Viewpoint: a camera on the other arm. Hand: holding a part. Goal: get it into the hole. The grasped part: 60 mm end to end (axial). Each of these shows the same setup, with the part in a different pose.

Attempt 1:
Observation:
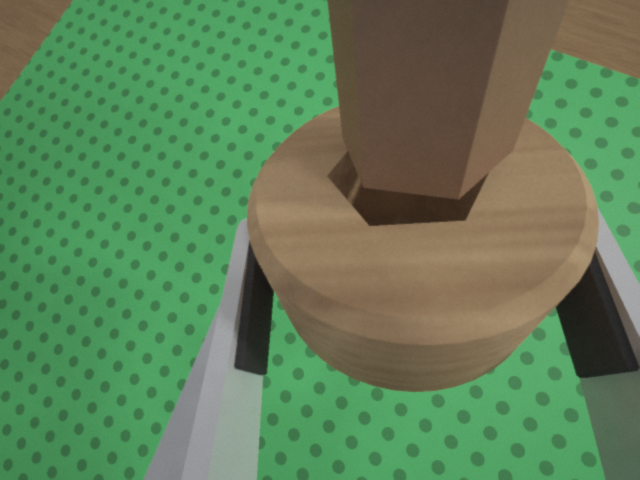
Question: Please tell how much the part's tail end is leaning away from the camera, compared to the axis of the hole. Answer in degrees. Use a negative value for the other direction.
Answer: 1
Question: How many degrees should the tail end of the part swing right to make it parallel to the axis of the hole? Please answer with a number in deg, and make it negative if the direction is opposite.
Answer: 0
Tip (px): [420, 147]
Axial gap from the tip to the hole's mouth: 2.8 mm

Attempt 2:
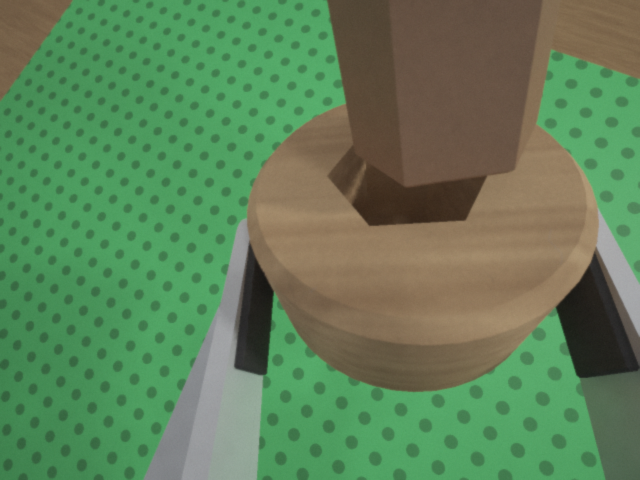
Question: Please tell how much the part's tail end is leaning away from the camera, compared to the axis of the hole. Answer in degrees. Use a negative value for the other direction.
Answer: 9
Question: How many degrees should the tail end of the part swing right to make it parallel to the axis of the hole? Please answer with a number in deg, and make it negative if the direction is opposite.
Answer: 8
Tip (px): [440, 142]
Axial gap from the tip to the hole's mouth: 4.6 mm

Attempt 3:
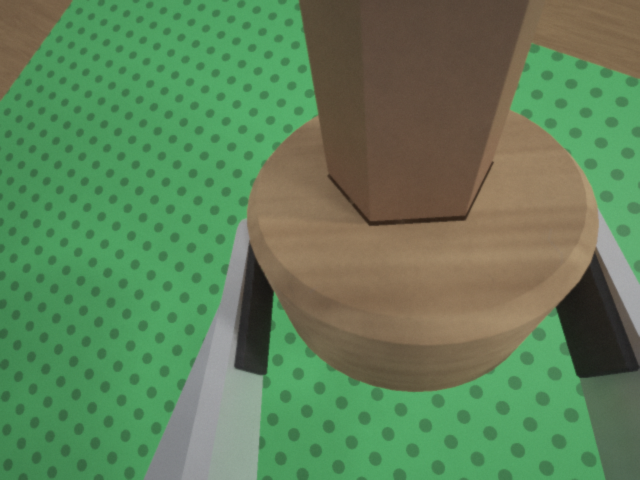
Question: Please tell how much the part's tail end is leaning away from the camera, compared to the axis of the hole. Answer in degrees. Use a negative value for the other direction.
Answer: 0
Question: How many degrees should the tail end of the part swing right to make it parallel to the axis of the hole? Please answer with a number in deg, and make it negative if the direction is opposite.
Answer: 0
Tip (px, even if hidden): [407, 168]
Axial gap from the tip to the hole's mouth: 0.1 mm

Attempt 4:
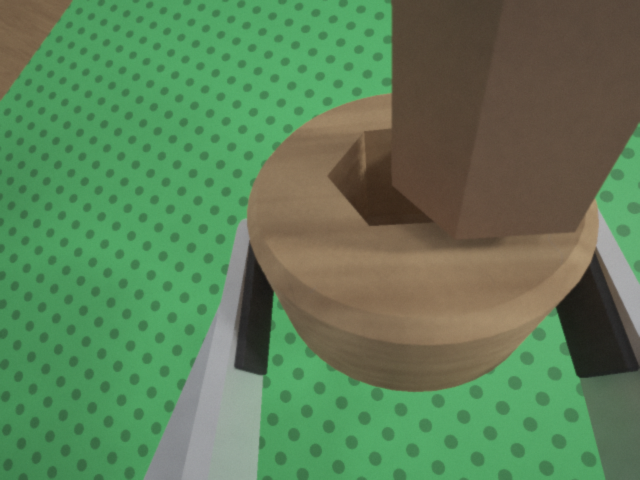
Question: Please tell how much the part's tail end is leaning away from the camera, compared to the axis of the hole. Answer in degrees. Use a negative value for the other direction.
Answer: 4
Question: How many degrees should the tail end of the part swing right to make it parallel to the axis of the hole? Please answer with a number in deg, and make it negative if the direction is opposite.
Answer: 2
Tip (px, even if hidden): [485, 180]
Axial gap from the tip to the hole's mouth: 2.6 mm

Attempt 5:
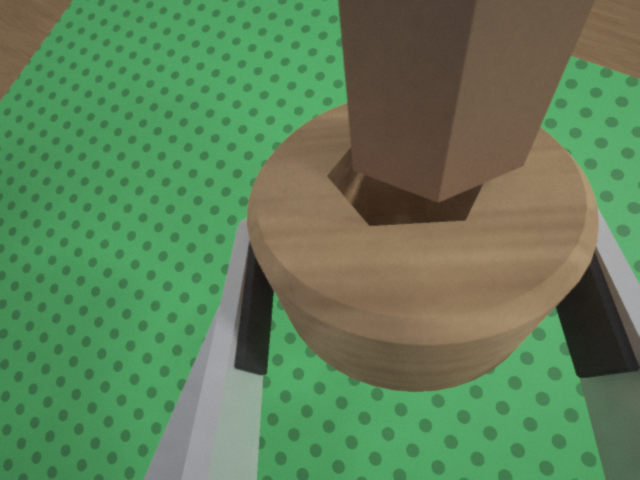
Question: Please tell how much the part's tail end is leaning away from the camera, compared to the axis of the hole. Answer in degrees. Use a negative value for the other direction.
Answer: 0
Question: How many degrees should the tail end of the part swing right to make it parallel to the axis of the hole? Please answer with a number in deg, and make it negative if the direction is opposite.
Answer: 0
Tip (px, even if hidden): [430, 143]
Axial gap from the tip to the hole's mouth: 4.7 mm

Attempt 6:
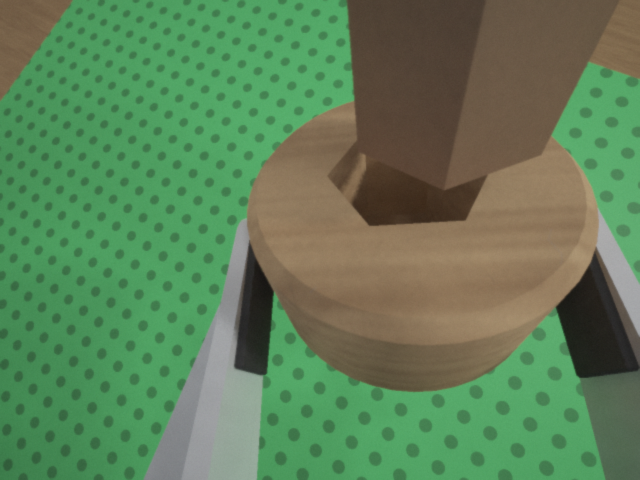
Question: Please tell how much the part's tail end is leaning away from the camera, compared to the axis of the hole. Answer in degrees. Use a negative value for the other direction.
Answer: -2
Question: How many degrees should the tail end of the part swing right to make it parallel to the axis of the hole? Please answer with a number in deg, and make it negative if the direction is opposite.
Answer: 0
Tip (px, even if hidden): [443, 126]
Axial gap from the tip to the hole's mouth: 8.1 mm

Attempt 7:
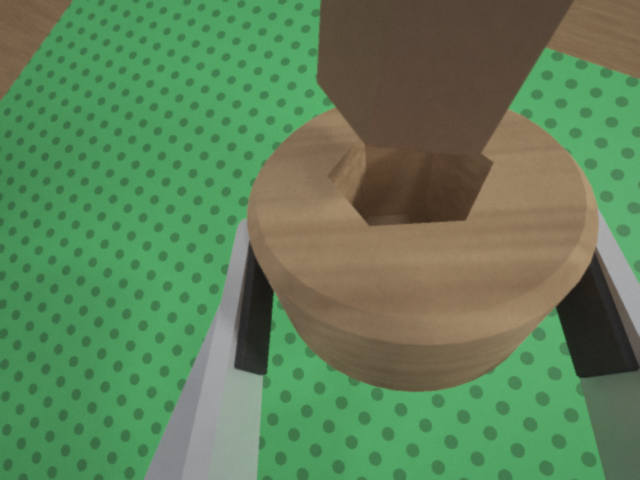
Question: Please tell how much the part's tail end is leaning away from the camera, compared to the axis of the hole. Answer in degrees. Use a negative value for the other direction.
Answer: -2
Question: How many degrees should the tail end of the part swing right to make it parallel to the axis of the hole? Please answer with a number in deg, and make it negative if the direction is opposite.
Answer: -12
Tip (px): [413, 97]
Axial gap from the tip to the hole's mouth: 13.1 mm

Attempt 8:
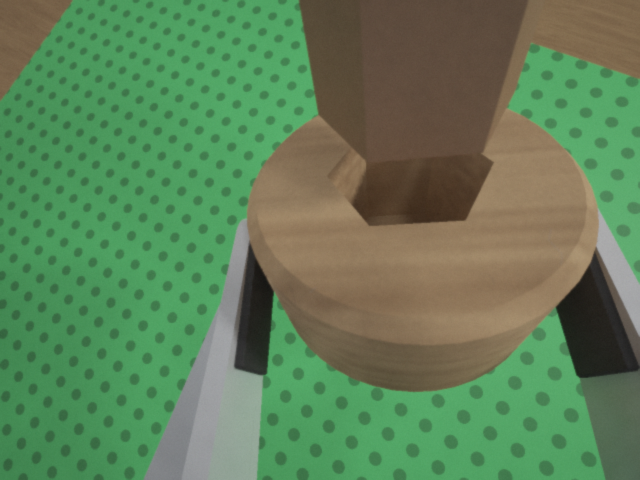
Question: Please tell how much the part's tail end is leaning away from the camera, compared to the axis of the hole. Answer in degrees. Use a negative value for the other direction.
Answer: 0
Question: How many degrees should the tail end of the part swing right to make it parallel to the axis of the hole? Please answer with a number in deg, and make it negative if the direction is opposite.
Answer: 0
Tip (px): [411, 108]
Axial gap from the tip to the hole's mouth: 11.2 mm
